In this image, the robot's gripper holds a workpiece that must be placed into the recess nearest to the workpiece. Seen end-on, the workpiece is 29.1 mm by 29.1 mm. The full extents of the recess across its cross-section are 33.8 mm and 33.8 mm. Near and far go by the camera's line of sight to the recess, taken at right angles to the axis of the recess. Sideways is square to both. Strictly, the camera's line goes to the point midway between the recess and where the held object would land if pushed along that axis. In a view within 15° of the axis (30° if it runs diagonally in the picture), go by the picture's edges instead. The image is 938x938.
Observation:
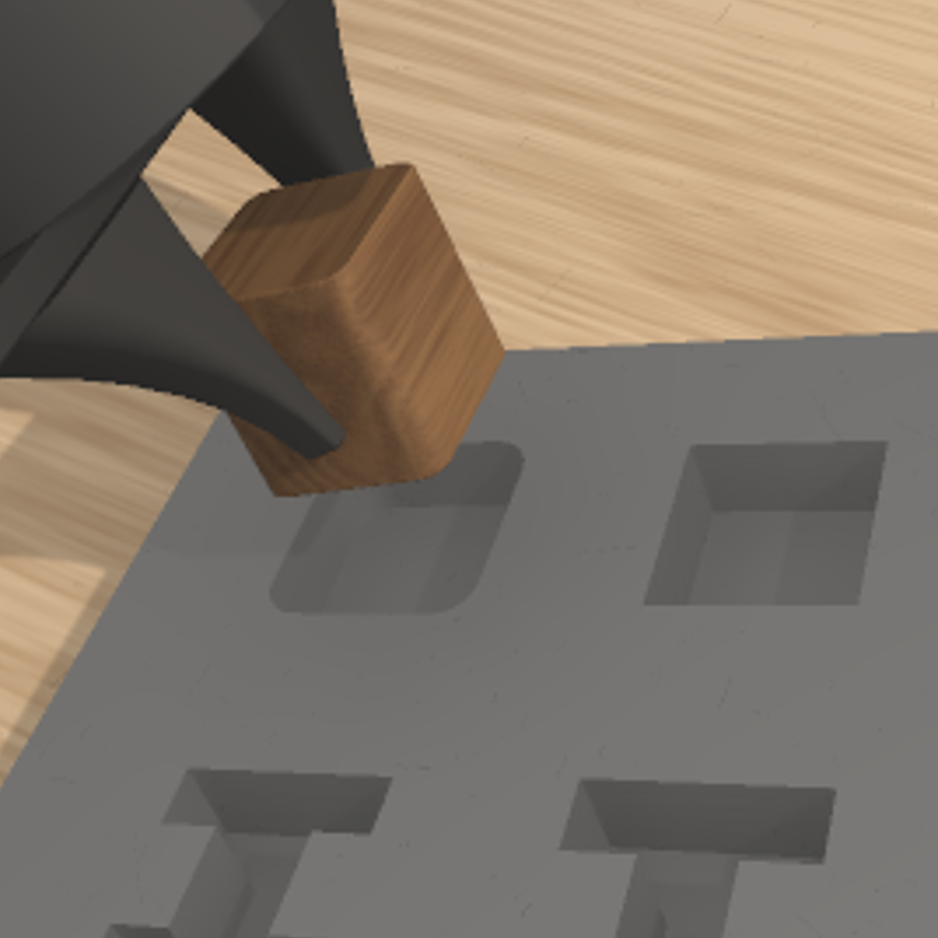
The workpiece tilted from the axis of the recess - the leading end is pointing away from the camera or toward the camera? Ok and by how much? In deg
Toward, 8.2 degrees
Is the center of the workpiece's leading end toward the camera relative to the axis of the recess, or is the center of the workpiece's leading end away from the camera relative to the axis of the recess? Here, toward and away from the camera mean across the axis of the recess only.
Toward
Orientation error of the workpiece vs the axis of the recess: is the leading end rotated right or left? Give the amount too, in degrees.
Right, 2.8 degrees
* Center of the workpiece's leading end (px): (391, 421)
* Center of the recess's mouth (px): (398, 524)
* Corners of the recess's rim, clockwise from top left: (340, 445), (533, 440), (466, 614), (256, 613)
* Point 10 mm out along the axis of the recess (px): (376, 476)
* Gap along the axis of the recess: 23 mm
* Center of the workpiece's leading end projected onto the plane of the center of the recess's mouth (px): (443, 534)
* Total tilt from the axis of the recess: 8.7 degrees
